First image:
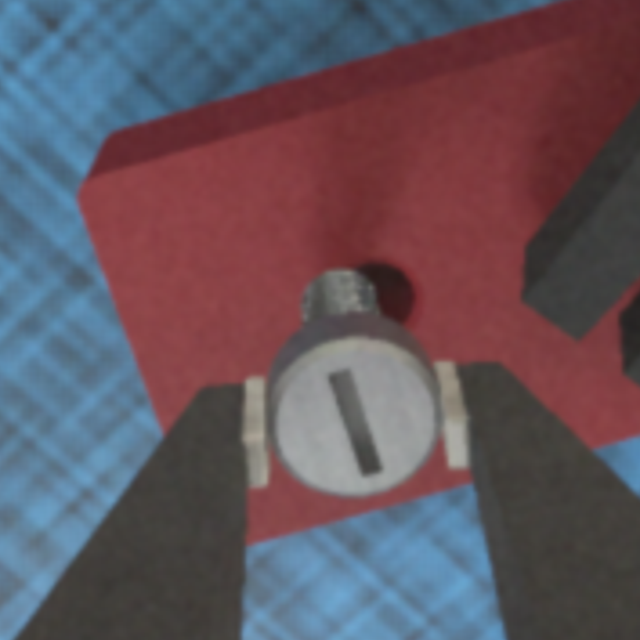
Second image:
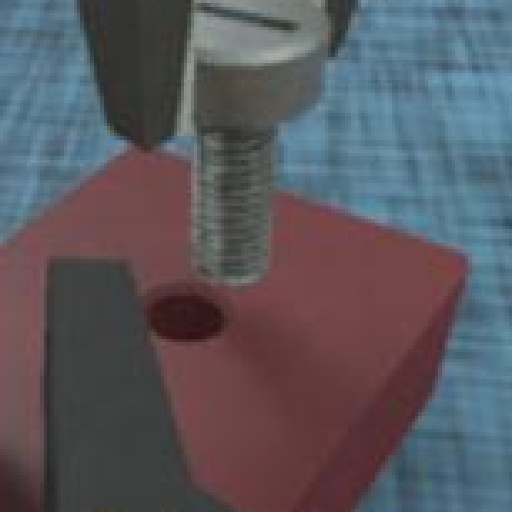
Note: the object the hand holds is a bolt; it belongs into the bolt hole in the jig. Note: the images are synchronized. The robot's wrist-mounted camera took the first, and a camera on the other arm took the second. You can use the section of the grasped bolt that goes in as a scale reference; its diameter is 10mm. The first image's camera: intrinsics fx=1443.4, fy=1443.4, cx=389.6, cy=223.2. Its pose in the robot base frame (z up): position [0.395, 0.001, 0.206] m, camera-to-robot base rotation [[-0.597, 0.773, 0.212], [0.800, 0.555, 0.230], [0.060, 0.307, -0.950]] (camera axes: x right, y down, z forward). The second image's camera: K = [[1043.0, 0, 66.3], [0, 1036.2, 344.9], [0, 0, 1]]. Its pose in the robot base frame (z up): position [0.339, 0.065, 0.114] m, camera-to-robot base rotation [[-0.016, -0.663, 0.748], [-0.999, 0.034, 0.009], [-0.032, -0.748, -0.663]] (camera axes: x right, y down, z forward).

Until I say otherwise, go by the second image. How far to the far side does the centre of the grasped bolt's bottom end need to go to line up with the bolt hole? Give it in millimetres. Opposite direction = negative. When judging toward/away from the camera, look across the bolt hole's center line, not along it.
-2
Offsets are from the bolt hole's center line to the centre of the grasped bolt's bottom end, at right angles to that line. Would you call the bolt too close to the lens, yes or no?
No
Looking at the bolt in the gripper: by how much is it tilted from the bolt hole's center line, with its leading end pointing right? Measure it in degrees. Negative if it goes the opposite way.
2
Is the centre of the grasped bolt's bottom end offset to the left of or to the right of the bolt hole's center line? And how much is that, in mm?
right, 5 mm
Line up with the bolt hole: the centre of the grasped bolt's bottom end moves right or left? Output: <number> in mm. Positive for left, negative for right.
5
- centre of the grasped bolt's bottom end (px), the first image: [338, 303]
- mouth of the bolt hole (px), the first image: [376, 301]
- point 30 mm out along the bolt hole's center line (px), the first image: [390, 395]
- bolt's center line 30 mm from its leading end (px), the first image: [353, 407]
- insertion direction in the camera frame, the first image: [-0.06, -0.31, 0.95]
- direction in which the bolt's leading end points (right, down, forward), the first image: [-0.09, -0.33, 0.94]
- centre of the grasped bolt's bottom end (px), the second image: [230, 264]
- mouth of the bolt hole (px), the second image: [184, 311]
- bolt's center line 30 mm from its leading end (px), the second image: [239, 48]
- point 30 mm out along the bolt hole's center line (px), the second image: [196, 109]
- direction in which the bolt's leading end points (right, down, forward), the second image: [0.07, 0.75, 0.66]
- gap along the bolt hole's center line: 7 mm
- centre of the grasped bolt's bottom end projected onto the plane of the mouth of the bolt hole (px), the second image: [226, 304]
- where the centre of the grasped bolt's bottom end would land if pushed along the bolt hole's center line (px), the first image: [337, 285]
